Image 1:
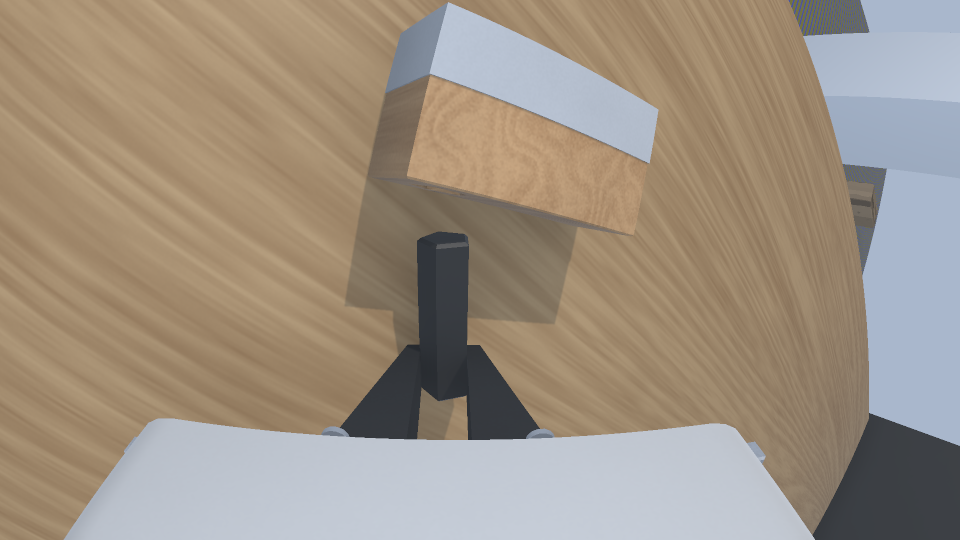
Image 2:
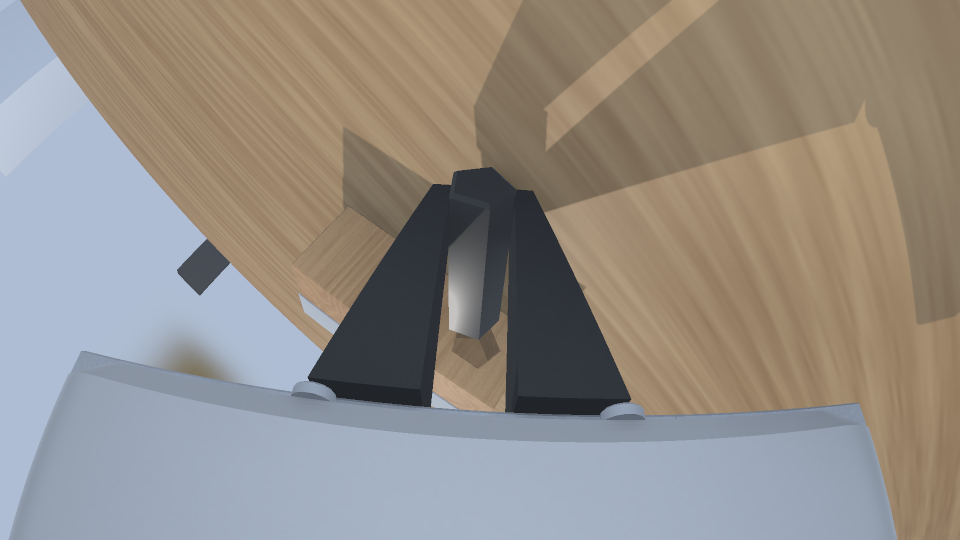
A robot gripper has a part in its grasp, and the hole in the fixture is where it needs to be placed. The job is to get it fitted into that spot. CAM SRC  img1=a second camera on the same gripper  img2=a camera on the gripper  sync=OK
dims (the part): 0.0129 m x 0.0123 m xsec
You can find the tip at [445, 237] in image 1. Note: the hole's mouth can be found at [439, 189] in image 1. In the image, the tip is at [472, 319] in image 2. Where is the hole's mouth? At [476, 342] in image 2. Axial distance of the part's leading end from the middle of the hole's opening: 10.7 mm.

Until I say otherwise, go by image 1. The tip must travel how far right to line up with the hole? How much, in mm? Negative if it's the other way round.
-3.8
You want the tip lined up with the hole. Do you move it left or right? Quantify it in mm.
3.8 mm left
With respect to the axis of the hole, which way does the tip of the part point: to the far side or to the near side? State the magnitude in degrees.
14 deg to the near side
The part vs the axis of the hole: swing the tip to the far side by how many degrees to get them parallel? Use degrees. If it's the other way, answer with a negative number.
14
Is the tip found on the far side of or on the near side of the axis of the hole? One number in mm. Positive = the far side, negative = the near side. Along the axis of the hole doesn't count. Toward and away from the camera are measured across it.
2.2
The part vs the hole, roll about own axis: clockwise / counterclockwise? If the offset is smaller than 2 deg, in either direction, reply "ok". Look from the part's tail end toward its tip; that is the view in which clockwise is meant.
Counterclockwise
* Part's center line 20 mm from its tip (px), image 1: [445, 313]
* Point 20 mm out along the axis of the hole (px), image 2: [495, 317]
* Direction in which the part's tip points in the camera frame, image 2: [-0.05, 0.67, 0.74]
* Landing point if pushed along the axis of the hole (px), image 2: [463, 333]
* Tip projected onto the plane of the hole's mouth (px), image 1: [454, 193]
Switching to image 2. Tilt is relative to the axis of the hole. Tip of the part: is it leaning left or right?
Right.
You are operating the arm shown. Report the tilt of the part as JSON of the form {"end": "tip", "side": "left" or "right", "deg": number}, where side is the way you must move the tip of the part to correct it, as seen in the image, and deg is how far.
{"end": "tip", "side": "left", "deg": 10}
